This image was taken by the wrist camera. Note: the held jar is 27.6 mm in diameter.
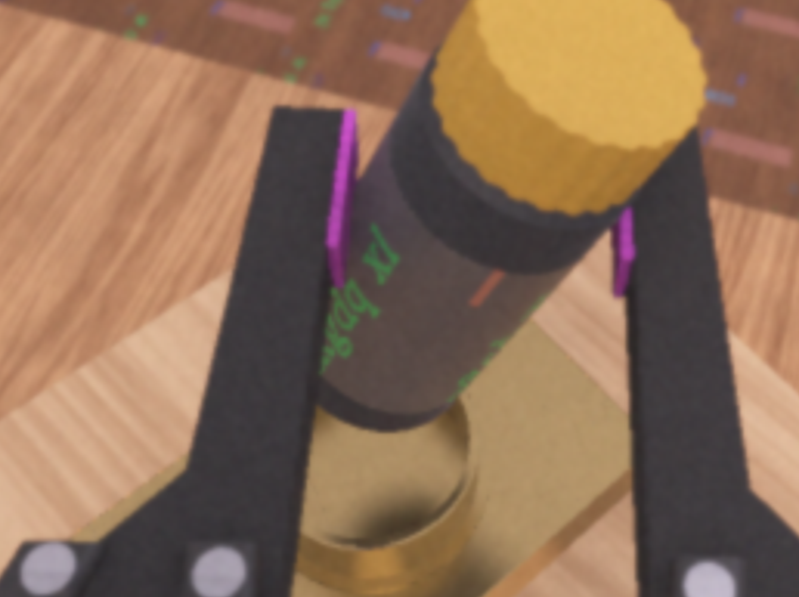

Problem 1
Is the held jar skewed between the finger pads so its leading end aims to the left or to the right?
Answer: Left

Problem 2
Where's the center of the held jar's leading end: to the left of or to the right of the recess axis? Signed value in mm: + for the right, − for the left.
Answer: 2.2

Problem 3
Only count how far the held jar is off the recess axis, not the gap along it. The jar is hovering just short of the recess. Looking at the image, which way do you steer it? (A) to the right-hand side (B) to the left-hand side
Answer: B

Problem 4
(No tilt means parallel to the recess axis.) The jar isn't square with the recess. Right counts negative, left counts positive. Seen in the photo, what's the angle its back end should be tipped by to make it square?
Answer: 21°

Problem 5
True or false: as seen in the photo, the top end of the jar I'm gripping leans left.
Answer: False

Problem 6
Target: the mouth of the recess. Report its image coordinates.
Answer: [369, 438]

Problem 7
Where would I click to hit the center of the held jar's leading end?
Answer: [373, 347]

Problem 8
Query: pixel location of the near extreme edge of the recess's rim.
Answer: [380, 537]

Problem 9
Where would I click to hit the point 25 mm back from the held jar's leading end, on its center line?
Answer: [435, 262]

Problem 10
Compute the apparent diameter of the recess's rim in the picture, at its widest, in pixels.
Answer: 204

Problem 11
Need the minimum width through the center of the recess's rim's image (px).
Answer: 187

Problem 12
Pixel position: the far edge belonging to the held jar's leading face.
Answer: [366, 275]

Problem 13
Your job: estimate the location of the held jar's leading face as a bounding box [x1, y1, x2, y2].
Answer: [293, 275, 449, 424]

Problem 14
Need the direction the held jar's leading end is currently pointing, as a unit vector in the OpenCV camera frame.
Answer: [-0.41, 0.56, 0.72]

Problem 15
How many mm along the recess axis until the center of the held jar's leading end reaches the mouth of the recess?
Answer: 32.1 mm

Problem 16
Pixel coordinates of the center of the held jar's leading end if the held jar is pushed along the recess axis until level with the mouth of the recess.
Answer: [383, 437]

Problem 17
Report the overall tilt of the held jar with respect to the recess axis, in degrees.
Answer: 21
